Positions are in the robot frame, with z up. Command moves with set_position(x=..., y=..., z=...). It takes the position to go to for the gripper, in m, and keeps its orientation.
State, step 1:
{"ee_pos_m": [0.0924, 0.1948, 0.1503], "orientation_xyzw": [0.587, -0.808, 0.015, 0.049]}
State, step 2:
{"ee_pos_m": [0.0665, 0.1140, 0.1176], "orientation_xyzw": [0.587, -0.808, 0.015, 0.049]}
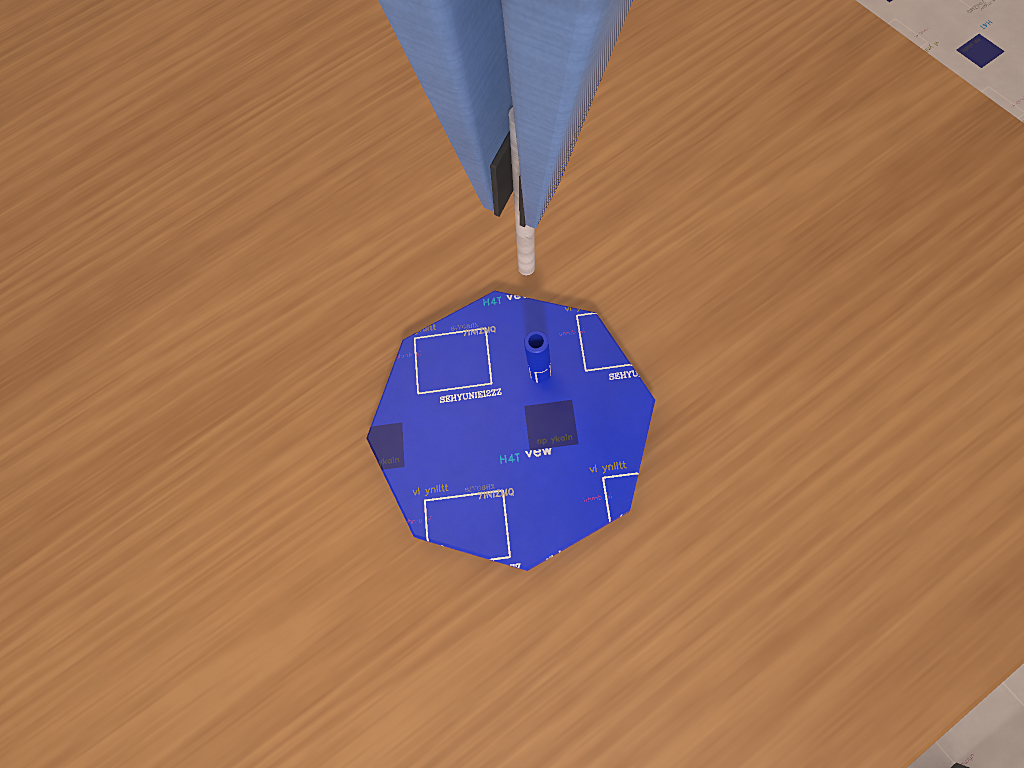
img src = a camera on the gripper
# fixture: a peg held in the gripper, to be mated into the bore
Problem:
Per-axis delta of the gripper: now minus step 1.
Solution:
[-0.0259, -0.0808, -0.0327]
